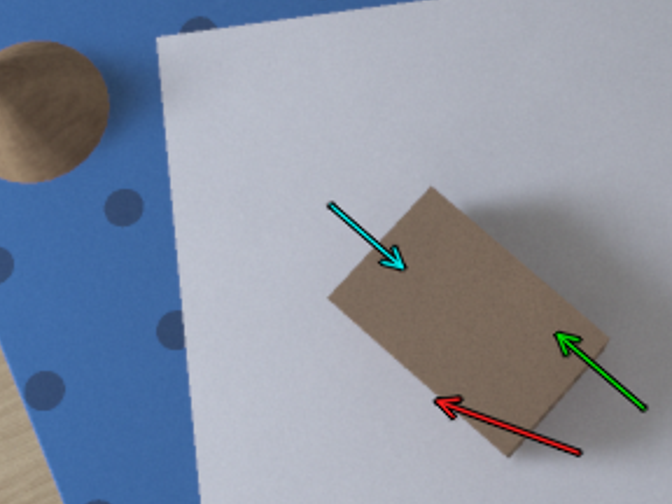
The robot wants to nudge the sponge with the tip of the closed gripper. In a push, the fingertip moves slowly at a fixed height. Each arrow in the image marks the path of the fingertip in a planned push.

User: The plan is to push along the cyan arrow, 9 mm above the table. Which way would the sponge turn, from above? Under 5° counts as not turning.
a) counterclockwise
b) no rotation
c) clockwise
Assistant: b
